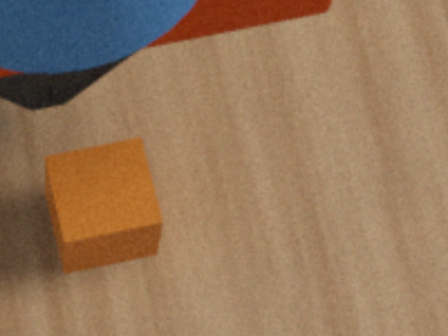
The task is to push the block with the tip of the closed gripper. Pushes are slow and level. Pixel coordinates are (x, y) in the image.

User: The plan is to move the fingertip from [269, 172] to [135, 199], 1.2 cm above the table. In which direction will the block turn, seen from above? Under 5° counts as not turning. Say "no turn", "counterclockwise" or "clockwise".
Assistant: no turn
